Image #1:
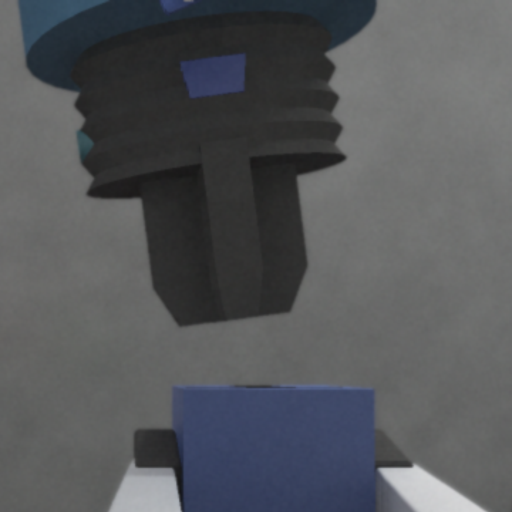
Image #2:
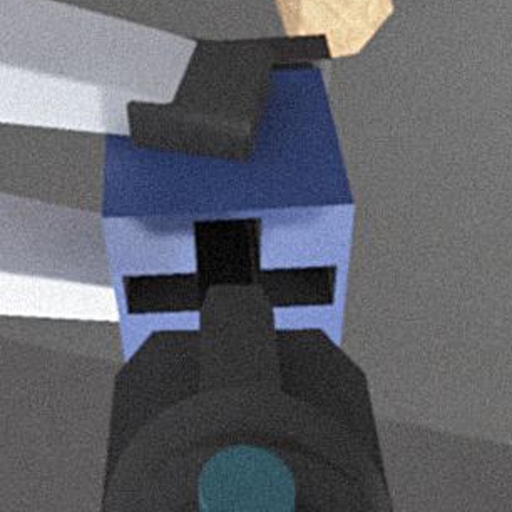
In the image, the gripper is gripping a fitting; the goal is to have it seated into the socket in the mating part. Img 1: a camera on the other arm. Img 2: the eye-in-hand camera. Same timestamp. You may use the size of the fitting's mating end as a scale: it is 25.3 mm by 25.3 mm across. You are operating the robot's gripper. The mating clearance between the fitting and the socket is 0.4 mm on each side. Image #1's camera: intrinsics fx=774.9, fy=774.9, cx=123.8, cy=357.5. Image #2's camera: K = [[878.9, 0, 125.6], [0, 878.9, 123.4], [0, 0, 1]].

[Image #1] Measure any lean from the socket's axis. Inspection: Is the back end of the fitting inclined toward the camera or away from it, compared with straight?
The back end is inclined 4° toward the camera.

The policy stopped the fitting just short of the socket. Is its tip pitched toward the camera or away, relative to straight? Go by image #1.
Its tip is pitched away from the camera.

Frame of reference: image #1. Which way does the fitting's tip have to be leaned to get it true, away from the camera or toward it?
Toward

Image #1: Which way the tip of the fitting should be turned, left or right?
It should be turned to the left.

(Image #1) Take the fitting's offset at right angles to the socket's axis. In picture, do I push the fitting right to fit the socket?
Yes

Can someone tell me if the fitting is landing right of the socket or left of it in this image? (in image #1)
It's landing left of it.
